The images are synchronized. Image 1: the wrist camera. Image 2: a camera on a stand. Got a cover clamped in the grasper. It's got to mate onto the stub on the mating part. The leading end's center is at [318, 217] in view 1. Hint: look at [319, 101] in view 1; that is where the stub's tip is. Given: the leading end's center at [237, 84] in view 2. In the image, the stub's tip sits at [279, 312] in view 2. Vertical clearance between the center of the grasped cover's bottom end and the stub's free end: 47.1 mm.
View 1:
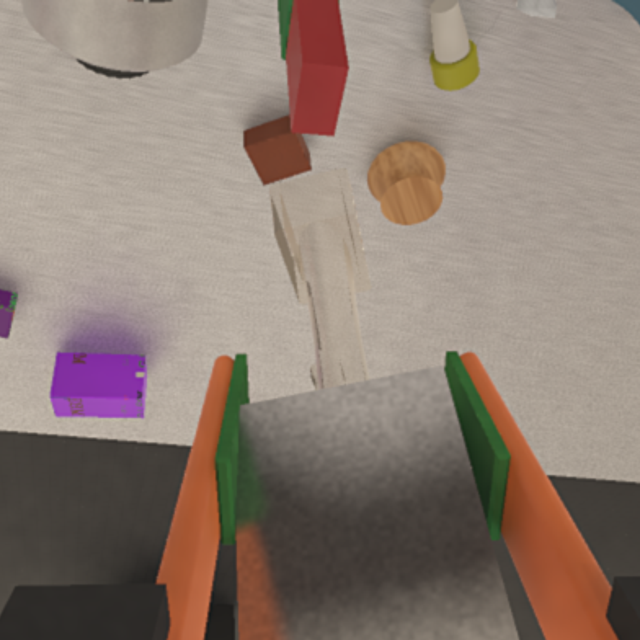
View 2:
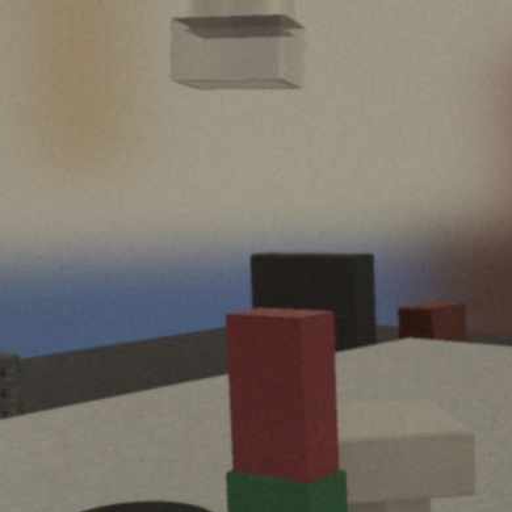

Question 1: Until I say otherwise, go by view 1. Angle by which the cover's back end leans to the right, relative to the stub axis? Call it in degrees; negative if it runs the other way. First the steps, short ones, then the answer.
Leading end at [318, 217]
50 mm back along its center line: [351, 429]
If it were straight, that would be at [338, 422]
The difference has a component of 12.2 px to the right
At about 5.82 px/mm, that's 12.2 / 5.82 = 2.1 mm
Its back end leans asin(2.1 / 50) = 2° that way, so its leading end points to the left
=> 2
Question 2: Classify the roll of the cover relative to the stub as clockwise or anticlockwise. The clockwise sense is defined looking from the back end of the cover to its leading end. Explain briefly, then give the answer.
Across its leading end, its midline runs from [281, 225] to [355, 208]
Matched to the stub, that would run from [281, 215] to [355, 218]
So it's rolled about 21° anticlockwise
=> Anticlockwise
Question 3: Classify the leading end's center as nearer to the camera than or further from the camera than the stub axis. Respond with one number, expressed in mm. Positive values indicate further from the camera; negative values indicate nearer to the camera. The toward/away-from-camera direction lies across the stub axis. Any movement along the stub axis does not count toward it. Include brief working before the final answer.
View 1: leading end at [318, 217], stub at [319, 101]
View 2: leading end at [237, 84], stub at [279, 312]
Let g be the gap along the axis, d the offset away from view 1's camera, and s the offset to the right in view 1
s ≈ -2.9 mm
In view 1 it looks 22.2 mm out along the axis: 0.57 g + 0.82 d + 0.01 s = 22.2
In view 2 it looks 46.8 mm out along the axis: 0.99 g - 0.04 d + 0.1 s = 46.8
Solving: g = 47.3 mm, d = -5.8 mm
=> -5.8
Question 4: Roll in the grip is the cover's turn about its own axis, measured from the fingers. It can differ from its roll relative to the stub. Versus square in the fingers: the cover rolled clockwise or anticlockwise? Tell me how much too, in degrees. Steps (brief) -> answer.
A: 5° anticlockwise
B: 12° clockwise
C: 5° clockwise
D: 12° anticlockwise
Across its leading end, its midline runs from [281, 225] to [355, 208]
Square in the fingers, that would run from [280, 220] to [356, 214]
So it's rolled about 12° anticlockwise
=> D
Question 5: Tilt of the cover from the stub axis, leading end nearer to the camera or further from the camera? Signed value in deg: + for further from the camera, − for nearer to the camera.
-3
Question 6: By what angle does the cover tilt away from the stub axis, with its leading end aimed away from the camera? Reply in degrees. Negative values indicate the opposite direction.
-3
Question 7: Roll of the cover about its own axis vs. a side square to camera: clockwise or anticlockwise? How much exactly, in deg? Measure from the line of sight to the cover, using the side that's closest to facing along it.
5° anticlockwise
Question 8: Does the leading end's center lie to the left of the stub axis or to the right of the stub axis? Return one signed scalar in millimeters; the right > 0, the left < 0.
-2.9
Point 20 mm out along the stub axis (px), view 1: [325, 153]
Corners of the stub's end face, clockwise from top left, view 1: [302, 62], [349, 67], [334, 136], [291, 132]
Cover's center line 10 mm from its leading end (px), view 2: [239, 34]
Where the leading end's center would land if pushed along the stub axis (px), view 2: [248, 314]
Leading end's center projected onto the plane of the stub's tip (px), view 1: [305, 82]
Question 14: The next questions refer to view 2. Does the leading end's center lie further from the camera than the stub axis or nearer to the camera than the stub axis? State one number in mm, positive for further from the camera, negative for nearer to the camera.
-0.3
